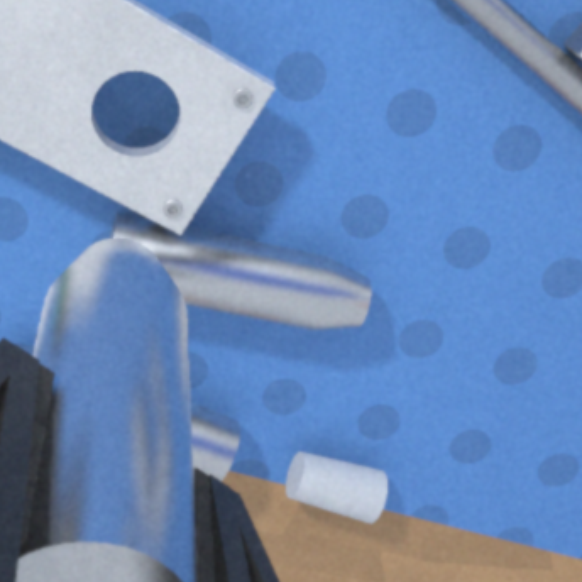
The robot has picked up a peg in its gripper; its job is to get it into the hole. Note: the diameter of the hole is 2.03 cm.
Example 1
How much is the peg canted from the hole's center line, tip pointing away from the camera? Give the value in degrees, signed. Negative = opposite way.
0.0
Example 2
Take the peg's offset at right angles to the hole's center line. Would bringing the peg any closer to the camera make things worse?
Yes
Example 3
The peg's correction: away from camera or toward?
Away from the camera.
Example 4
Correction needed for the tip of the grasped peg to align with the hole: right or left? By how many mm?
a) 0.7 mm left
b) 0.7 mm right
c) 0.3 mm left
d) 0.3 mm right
b
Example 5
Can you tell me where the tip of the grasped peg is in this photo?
(118, 279)
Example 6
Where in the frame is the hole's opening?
(135, 114)
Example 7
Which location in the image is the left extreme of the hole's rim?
(91, 110)
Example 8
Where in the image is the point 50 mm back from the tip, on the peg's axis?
(99, 500)
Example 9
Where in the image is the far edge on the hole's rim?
(132, 156)
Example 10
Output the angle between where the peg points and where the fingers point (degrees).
0.0°
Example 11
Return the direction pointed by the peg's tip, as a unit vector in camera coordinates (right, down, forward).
[-0.04, -0.46, 0.88]
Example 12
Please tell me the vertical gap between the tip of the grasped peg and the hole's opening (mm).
89.1 mm
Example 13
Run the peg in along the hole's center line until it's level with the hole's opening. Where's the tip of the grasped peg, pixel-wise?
(134, 95)
